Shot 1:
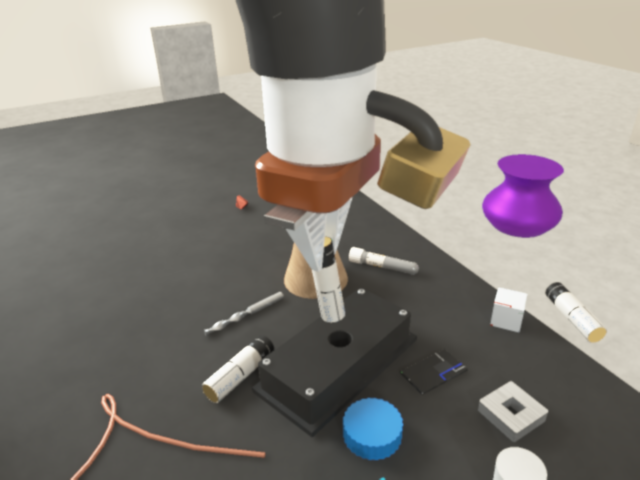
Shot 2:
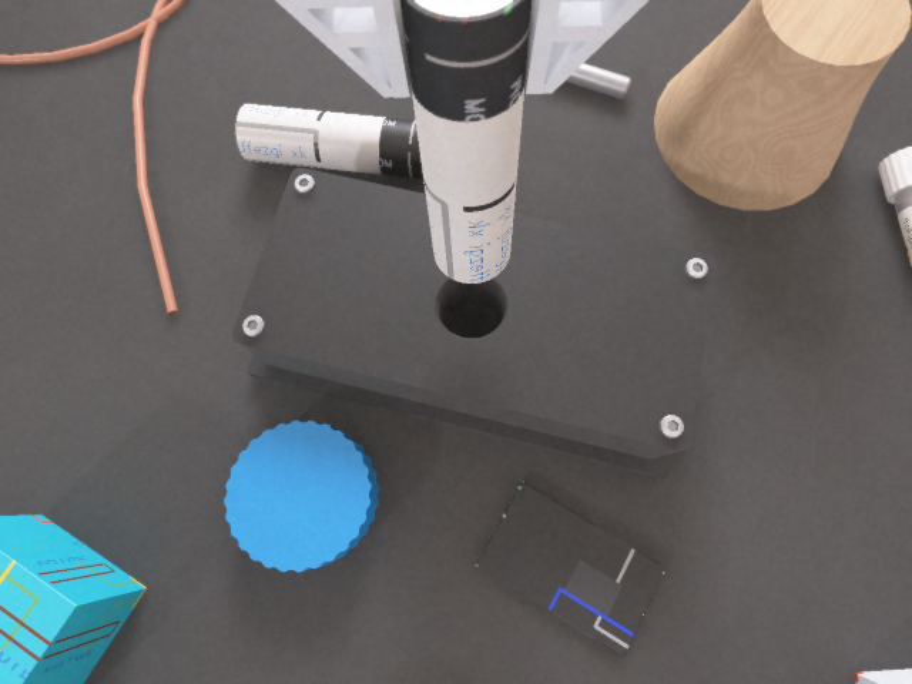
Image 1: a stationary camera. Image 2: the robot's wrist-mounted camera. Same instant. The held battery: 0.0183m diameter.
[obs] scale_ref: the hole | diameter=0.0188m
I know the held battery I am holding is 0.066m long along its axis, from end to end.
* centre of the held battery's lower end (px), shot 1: [333, 315]
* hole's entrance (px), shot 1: [340, 338]
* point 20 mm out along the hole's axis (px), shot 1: [340, 319]
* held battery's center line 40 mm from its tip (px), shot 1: [325, 271]
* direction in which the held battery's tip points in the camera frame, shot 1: [0.16, 0.87, 0.47]
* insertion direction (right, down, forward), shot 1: [0.02, 0.85, 0.53]
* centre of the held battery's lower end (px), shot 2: [472, 251]
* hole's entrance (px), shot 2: [471, 305]
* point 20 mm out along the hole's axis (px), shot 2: [471, 276]
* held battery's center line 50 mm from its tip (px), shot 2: [467, 71]
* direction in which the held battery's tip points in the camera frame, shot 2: [0.03, 0.40, 0.92]
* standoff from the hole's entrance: 21.5 mm
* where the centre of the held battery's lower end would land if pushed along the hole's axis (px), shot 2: [472, 285]
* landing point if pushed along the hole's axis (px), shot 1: [333, 336]
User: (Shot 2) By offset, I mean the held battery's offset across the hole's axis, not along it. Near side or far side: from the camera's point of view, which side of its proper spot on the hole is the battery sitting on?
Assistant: Far side
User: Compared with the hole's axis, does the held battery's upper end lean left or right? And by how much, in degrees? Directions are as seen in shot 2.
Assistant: left, 1 degree
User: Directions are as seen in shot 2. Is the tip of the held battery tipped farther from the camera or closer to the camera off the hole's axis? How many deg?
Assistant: closer, 9 degrees
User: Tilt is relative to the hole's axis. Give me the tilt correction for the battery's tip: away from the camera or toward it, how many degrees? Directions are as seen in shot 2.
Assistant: Away from the camera, 9°
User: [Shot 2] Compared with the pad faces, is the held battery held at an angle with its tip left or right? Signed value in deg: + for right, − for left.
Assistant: +1
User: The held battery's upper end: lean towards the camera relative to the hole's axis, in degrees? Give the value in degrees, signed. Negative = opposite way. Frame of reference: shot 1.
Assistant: -3
